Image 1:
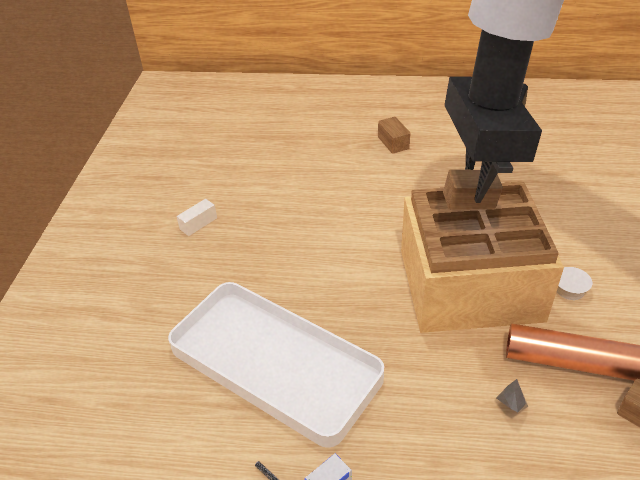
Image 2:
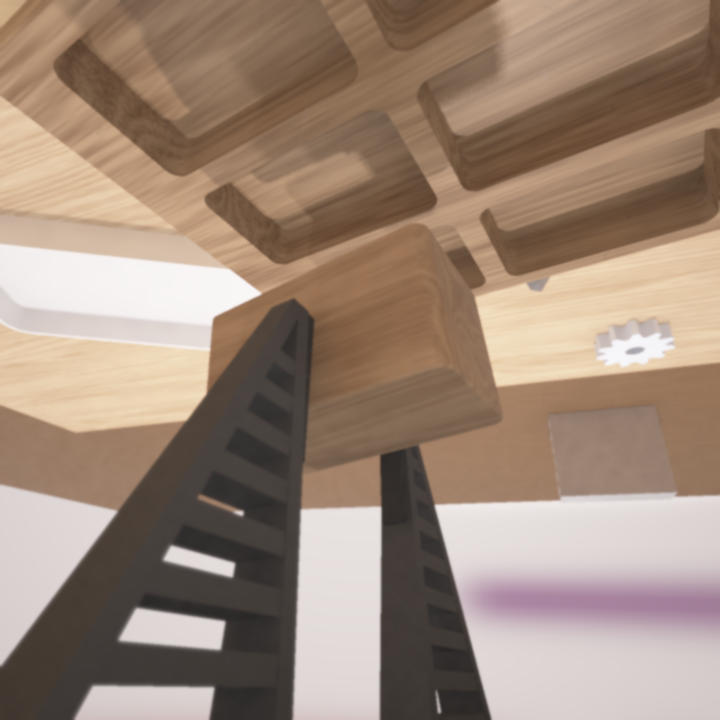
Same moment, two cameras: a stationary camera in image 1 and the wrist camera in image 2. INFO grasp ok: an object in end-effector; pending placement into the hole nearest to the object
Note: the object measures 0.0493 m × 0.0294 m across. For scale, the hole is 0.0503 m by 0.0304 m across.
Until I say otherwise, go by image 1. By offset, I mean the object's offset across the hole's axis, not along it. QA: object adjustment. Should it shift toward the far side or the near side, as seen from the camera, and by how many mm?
Far side, 1 mm
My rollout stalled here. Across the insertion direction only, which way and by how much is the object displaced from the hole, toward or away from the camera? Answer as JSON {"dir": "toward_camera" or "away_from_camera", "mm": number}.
{"dir": "toward_camera", "mm": 1}
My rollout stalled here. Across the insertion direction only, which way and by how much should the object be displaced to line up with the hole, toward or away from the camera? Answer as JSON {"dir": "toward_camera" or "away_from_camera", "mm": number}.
{"dir": "away_from_camera", "mm": 1}
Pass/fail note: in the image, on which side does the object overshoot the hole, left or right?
Right
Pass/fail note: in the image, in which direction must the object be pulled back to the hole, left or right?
Left
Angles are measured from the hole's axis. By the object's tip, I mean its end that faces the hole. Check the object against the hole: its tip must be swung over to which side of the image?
Right
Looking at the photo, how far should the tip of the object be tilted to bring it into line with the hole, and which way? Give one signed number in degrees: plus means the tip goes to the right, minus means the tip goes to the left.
7°
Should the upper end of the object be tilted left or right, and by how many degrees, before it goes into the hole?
Left, 7 degrees
